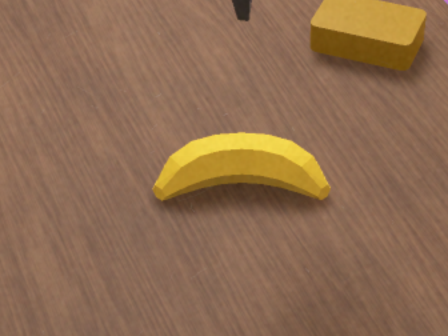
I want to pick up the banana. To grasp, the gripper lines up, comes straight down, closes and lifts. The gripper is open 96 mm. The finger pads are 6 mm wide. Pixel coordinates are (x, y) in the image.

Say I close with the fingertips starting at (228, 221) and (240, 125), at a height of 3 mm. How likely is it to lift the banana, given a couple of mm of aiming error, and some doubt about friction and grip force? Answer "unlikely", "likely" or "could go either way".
likely
